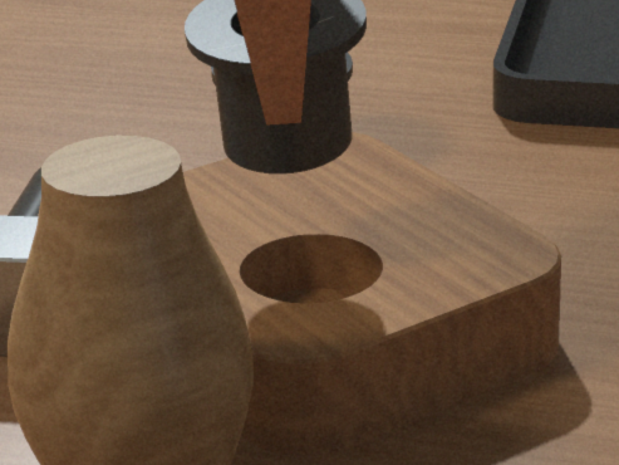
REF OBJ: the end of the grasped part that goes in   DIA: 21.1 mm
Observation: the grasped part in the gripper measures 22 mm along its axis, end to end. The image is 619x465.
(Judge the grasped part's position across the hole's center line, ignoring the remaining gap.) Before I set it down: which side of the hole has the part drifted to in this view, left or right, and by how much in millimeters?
Left, 2.9 millimeters

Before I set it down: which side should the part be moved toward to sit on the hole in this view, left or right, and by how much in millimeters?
Right, 2.9 millimeters

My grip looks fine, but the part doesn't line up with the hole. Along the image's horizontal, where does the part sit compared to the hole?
To the left of it.

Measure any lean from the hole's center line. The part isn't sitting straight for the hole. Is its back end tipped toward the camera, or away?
Toward

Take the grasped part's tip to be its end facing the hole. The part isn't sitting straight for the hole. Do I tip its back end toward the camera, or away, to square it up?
Away

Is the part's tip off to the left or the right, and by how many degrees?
The right, 3°

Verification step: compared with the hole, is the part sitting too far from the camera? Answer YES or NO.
YES

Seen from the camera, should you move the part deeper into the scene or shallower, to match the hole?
Shallower
